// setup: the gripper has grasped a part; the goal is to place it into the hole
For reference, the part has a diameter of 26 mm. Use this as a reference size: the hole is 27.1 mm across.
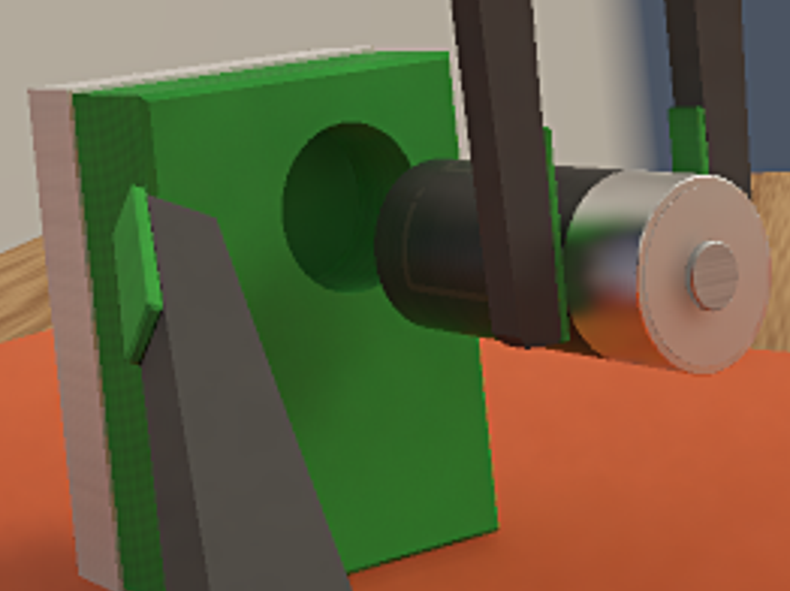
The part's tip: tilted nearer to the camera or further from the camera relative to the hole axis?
nearer

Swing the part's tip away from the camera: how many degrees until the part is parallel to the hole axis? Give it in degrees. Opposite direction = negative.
3

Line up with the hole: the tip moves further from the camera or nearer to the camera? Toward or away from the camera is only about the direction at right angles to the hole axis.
nearer

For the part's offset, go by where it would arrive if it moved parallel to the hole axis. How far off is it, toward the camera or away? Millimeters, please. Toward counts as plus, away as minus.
-6.9 mm

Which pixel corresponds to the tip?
(437, 243)

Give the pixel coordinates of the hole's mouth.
(351, 207)

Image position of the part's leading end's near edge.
(372, 236)

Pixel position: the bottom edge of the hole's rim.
(344, 293)

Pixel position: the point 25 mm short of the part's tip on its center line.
(561, 257)

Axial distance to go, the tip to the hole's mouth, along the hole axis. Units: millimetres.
12.7 mm

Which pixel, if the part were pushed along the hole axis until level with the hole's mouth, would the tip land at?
(384, 237)

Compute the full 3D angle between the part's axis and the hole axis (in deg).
3 deg
